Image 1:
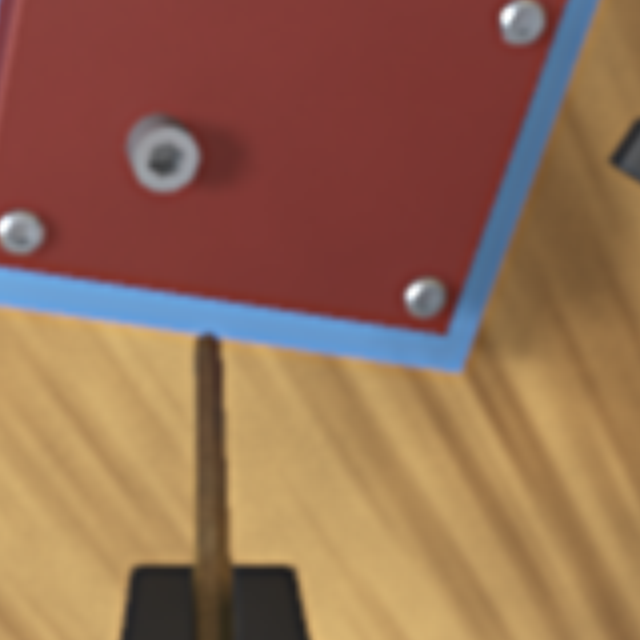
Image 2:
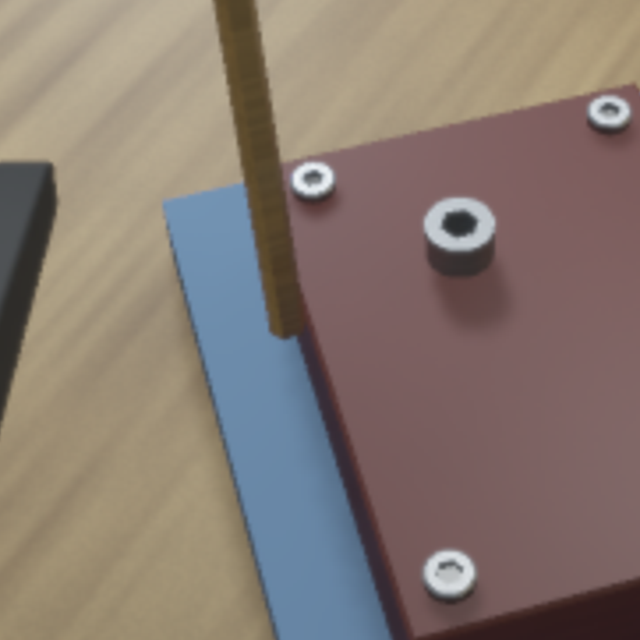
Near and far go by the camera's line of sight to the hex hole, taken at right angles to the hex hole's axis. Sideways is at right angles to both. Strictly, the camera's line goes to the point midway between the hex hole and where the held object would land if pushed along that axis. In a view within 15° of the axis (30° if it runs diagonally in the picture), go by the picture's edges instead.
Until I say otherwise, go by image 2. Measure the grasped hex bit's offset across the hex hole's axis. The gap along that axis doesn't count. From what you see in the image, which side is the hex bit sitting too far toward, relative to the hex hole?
The left
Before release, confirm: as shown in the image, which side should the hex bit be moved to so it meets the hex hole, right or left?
Right
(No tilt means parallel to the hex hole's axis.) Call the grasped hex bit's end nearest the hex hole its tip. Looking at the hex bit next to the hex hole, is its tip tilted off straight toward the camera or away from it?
Its tip is tilted off toward the camera.
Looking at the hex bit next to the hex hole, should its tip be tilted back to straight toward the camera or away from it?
Its tip should be tilted back away from the camera.
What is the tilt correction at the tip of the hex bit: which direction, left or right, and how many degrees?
Left, 3°
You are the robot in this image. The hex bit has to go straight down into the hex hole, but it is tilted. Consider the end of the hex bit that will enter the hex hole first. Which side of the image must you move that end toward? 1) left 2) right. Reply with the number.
1
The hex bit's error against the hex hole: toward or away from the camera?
Toward
